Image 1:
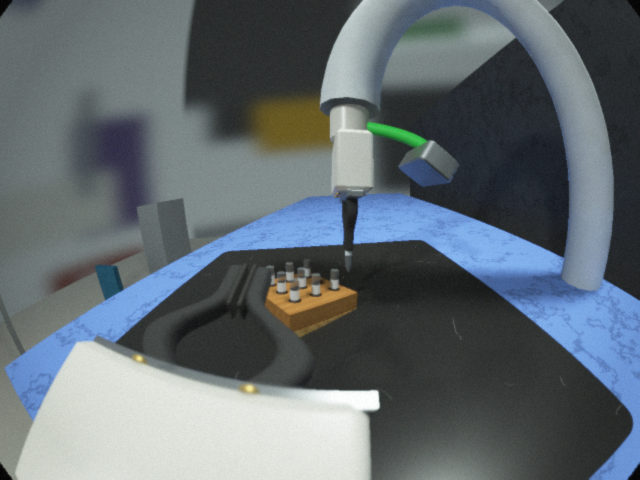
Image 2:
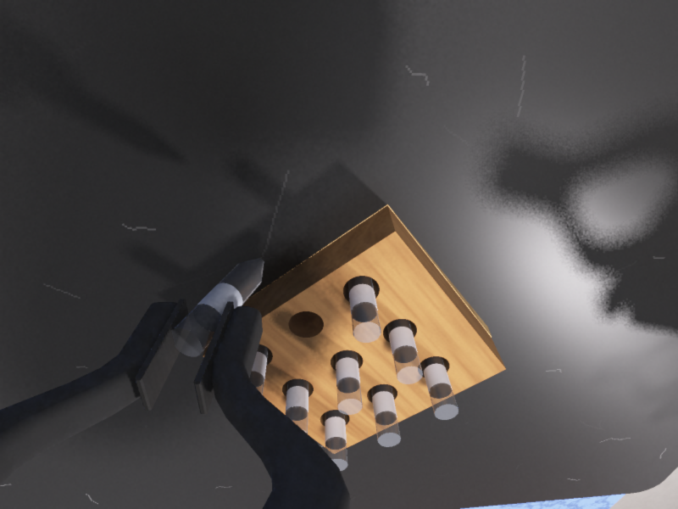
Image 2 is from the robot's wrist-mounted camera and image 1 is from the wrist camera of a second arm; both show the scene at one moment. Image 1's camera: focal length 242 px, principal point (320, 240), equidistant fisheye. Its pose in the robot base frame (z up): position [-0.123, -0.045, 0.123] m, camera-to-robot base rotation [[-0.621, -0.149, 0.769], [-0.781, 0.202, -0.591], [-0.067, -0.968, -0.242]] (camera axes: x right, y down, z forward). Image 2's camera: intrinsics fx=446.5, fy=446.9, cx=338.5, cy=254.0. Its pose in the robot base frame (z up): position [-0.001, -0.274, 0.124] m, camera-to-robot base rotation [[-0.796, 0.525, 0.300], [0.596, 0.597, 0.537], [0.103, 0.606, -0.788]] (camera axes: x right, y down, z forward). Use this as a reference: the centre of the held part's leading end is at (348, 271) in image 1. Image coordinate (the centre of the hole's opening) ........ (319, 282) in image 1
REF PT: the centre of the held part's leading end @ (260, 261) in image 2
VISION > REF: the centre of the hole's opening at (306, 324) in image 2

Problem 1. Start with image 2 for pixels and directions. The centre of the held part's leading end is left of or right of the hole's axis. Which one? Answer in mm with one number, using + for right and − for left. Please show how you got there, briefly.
Tip at (260, 261), hole at (306, 324)
Gap along the axis ≈ 8.3 mm
Pushed straight in, it lands at (263, 245)
Its miss has a component of 49.7 px left
Scale that way ≈ 3.17 px/mm
Offset = 49.7 / 3.17 = 15.7 mm
Final answer: -15.7

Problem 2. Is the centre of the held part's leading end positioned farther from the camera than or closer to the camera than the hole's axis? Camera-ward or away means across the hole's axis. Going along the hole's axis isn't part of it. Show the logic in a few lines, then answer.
Image 2: tip at (260, 261), hole at (306, 324)
Image 1: tip at (348, 271), hole at (319, 282)
Let g be the gap along the axis, d the offset away from image 2's camera, and s the offset to the right in image 2
s ≈ -15.7 mm
In image 2 it looks -17.5 mm out along the axis: 0.67 g + 0.74 d + 0.06 s = -17.5
In image 1 it looks 12.0 mm out along the axis: 0.94 g + 0.04 d - 0.35 s = 12.0
Solving: g = 8.2 mm, d = -29.8 mm
Final answer: Closer

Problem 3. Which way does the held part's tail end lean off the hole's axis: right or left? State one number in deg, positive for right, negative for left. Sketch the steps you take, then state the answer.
Tip at (260, 261)
30 mm back along its center line: (200, 327)
If it were straight, that would be at (246, 335)
The difference has a component of 48.2 px left
At about 4.49 px/mm, that's 48.2 / 4.49 = 10.7 mm
Its tail end leans asin(10.7 / 30) = 21° that way, so its tip points right
Final answer: -21
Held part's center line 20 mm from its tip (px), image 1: (348, 253)
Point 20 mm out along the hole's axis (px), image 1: (320, 264)
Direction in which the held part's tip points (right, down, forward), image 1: [-0.04, 0.98, -0.18]
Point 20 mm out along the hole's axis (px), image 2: (304, 369)
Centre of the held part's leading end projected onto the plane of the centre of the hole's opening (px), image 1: (348, 278)

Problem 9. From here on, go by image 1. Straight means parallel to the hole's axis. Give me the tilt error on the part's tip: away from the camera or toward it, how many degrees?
Toward the camera, 21°

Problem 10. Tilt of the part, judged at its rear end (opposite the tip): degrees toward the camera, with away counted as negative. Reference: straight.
-21°
